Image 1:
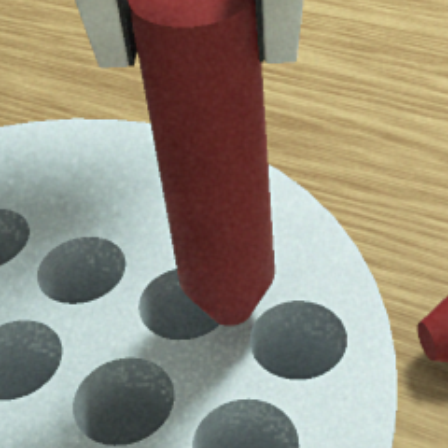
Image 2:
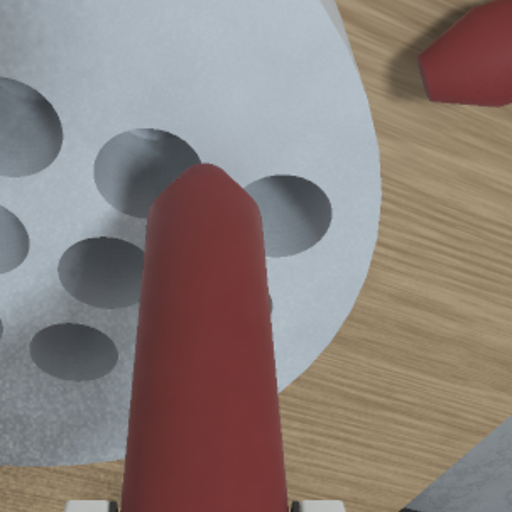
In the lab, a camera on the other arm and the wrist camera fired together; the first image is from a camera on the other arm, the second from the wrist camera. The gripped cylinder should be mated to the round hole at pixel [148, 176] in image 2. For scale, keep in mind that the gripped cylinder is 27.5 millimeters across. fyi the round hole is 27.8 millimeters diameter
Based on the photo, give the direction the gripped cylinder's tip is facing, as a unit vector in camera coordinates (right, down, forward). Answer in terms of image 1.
[0.07, 0.72, 0.69]
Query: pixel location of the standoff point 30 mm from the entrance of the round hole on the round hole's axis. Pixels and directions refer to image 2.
(141, 254)
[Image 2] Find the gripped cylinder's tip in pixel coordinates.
(204, 184)
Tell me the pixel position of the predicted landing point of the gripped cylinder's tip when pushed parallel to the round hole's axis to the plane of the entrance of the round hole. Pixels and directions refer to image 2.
(204, 184)
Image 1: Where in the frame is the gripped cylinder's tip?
(231, 308)
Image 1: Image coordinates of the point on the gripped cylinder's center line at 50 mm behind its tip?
(216, 185)
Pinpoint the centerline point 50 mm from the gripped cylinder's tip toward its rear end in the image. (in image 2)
(204, 328)
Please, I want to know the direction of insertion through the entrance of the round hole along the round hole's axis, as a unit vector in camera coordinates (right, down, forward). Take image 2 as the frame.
[0.00, -0.68, 0.73]
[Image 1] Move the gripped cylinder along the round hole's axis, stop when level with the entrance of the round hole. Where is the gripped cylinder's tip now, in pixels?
(231, 308)
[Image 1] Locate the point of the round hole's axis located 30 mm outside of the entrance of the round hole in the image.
(172, 233)
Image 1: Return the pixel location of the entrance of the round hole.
(184, 302)
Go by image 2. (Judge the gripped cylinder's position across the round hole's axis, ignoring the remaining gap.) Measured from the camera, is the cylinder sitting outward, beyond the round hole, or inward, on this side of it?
Outward
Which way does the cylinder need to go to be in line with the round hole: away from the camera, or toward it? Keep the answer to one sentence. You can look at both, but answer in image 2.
It needs to go toward the camera.
